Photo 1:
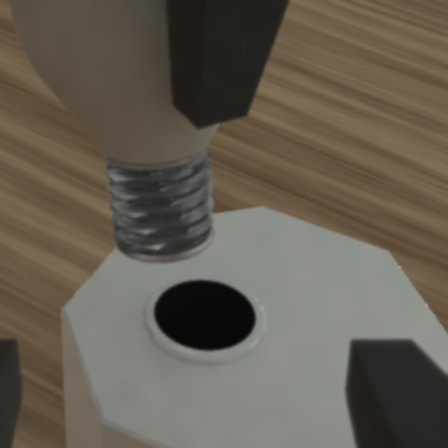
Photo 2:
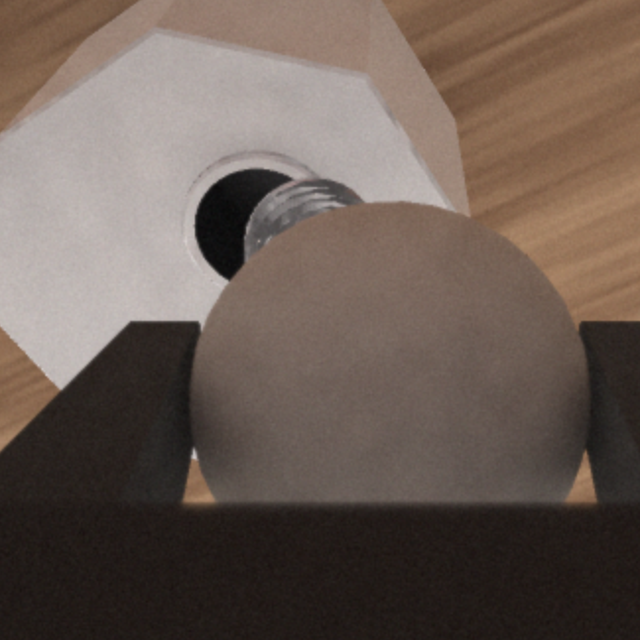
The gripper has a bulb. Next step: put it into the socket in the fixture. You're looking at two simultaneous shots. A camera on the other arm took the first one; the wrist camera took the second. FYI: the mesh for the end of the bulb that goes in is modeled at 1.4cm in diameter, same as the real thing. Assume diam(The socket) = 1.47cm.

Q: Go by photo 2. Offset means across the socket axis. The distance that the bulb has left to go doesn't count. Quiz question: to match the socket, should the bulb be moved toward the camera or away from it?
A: Away from it

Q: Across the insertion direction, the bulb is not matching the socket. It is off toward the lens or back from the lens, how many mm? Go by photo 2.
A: Toward the lens, 4.9 mm.

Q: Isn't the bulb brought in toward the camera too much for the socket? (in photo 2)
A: Yes

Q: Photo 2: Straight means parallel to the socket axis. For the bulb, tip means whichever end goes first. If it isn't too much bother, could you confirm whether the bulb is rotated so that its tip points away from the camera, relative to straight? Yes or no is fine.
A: Yes

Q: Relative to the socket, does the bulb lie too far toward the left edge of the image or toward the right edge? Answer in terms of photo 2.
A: It lies too far toward the right edge.

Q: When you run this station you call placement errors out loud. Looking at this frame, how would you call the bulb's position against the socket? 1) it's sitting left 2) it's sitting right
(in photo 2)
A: 2

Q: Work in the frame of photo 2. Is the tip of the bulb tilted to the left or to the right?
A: The tip is tilted to the left.
